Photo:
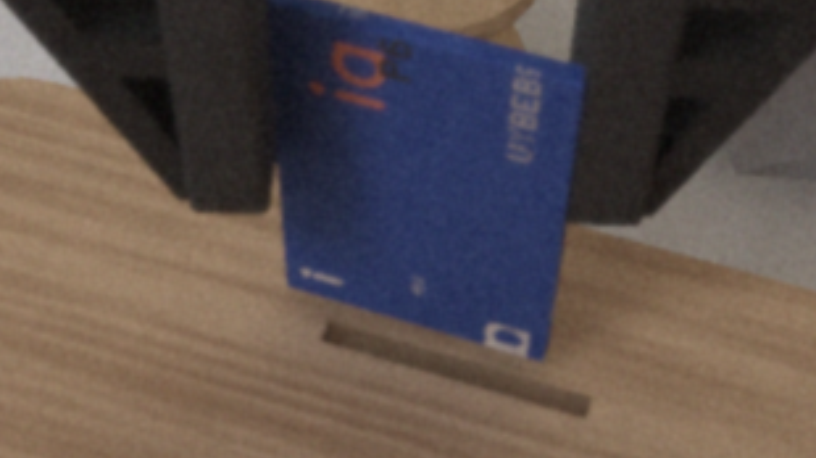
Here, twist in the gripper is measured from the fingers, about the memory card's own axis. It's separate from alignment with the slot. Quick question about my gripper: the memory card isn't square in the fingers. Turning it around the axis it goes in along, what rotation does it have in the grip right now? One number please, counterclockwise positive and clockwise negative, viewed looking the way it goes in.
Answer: -19°
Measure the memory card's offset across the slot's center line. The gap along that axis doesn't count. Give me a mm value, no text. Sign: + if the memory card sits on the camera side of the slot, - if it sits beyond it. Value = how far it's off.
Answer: -5.0
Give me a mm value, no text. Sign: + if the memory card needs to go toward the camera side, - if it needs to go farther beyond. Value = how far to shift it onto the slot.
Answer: 5.0
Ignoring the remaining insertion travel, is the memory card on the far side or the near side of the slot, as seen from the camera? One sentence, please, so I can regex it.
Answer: It is on the far side.
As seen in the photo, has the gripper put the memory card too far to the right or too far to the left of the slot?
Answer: It has put it too far to the left.
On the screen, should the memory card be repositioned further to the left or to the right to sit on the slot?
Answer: It should be repositioned further to the right.
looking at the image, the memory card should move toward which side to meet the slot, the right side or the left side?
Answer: the right side
